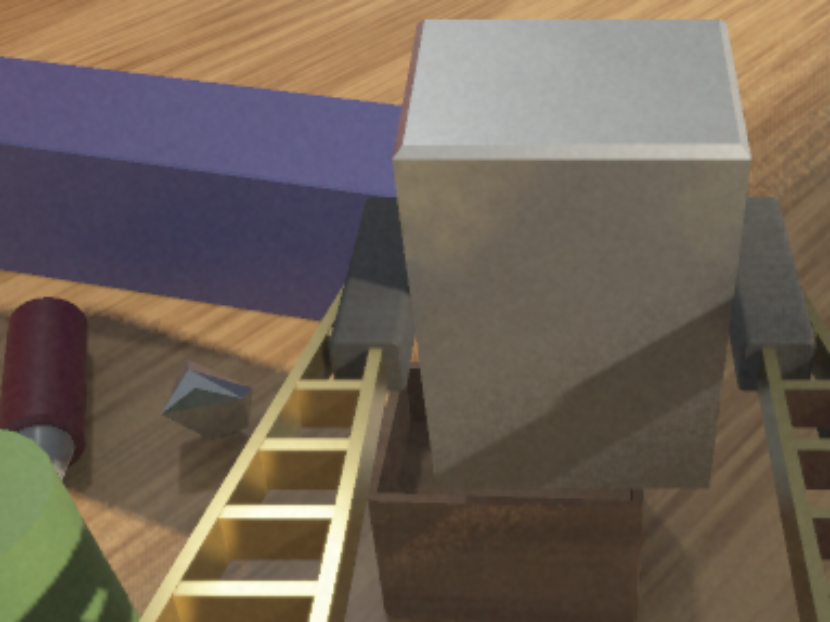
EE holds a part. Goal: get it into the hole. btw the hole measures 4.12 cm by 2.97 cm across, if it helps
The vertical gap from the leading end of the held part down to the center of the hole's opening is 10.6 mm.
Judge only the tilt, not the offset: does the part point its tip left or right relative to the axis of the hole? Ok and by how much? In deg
0°

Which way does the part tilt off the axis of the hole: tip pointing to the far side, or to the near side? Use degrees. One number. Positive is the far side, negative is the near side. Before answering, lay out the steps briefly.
If it were straight, the part would be seen about 45° from end-on
It's seen about 39° from end-on
Its back end leans 45 - 39 = 6° to the near side, so its tip points to the far side
Answer: 6

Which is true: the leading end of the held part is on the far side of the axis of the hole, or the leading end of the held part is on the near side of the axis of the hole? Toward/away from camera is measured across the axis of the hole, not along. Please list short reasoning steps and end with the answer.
Tip at (572, 417), hole at (511, 430)
Gap along the axis ≈ 10.6 mm
Pushed straight in, it lands at (572, 463)
Its miss has a component of 35.4 px to the near side
Scale that way ≈ 4.34 px/mm
Offset = 35.4 / 4.34 = 8.2 mm
Answer: Near side

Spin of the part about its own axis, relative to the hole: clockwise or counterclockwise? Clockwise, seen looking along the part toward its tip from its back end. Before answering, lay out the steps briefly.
Across its tip, its midline runs from (452, 417) to (693, 417)
Matched to the hole, that would run from (452, 414) to (693, 421)
So it's rolled about 2° counterclockwise
Answer: Counterclockwise

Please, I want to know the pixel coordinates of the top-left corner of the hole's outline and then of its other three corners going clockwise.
(405, 368), (632, 374), (632, 500), (376, 492)

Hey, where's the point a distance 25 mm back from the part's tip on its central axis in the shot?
(572, 307)

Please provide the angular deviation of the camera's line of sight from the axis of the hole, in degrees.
45

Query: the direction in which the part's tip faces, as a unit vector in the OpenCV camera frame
[0.00, 0.74, 0.67]
